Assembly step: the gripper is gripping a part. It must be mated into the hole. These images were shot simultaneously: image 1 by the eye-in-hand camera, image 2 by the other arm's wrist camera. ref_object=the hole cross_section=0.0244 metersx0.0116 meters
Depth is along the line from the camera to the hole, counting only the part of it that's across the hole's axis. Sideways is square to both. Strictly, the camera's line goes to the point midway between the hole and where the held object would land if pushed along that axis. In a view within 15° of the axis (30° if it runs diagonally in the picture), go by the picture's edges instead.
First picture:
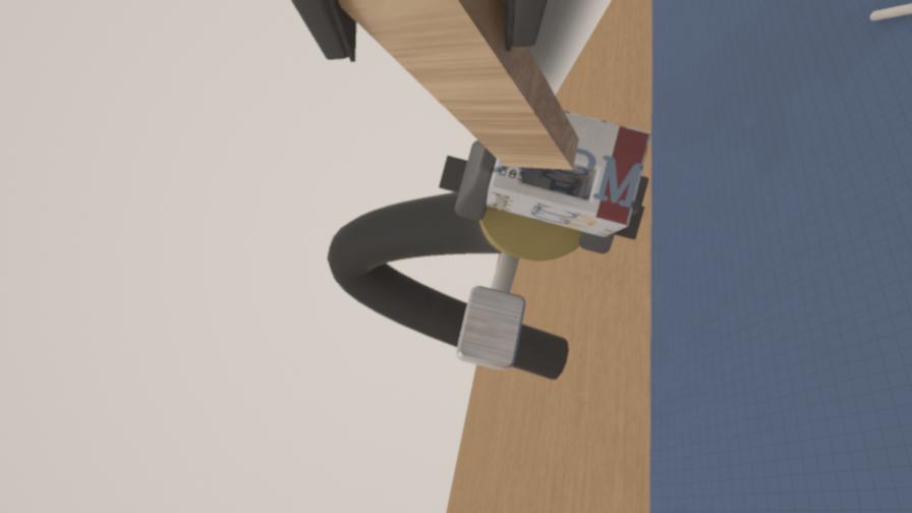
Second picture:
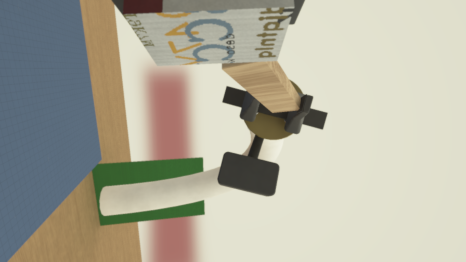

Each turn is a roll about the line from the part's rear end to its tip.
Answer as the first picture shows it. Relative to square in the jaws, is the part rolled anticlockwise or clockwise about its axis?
Clockwise
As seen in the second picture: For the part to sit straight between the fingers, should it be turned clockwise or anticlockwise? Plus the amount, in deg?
16° clockwise
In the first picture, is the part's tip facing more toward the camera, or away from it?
Away
